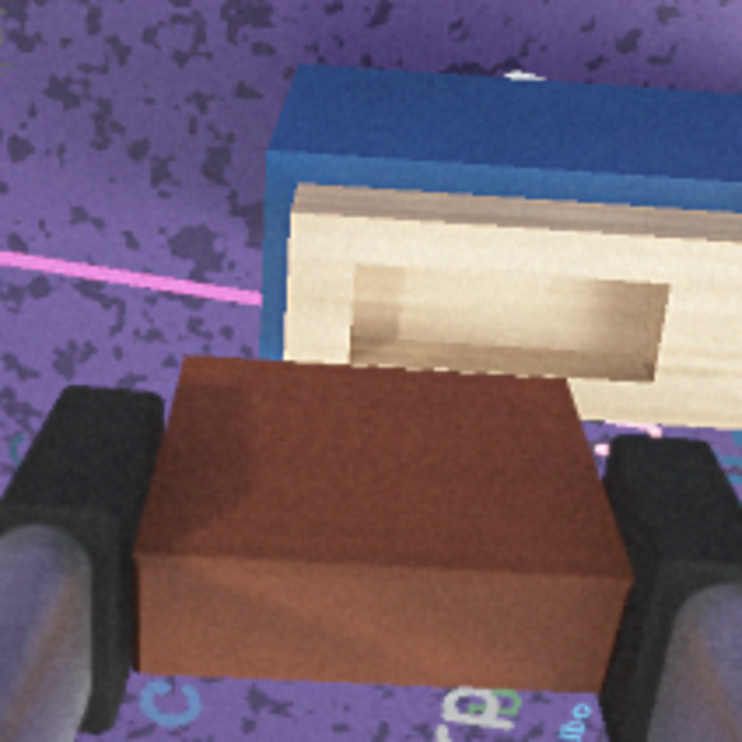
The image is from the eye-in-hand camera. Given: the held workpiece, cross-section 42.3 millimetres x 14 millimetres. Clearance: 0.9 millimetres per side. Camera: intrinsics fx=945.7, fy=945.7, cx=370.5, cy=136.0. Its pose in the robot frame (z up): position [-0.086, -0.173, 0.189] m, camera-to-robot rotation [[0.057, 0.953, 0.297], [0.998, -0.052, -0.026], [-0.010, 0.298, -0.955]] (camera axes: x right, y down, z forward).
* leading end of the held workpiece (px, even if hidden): [371, 413]
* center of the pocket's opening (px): [507, 324]
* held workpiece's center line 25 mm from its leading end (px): [378, 598]
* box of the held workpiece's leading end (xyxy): [189, 356, 557, 466]
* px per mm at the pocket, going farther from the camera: 6.3
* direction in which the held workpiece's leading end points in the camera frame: [-0.02, -0.39, 0.92]
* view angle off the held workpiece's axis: 39°
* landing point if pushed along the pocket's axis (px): [373, 302]
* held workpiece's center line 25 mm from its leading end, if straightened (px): [369, 576]
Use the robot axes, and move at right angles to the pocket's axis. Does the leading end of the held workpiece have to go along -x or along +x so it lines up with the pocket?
+x
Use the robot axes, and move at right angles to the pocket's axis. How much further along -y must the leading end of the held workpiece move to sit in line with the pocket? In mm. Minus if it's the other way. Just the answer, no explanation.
-18.7
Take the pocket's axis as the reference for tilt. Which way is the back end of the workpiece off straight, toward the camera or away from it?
Away from the camera, by 6°.
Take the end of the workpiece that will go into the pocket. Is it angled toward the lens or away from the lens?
Toward the lens
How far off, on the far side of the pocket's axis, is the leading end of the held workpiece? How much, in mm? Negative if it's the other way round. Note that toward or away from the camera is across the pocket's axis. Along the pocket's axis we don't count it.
-5.8
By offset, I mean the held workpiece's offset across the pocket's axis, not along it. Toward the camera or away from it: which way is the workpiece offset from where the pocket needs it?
Toward
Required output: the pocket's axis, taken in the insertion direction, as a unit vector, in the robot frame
[0.00, 0.00, -1.00]
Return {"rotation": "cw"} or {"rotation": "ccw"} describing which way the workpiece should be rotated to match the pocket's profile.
{"rotation": "ccw"}
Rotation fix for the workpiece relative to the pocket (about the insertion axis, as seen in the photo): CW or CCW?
CCW
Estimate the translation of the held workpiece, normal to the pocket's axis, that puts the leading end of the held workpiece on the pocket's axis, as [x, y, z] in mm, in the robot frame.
[4.4, 18.7, 0.0]
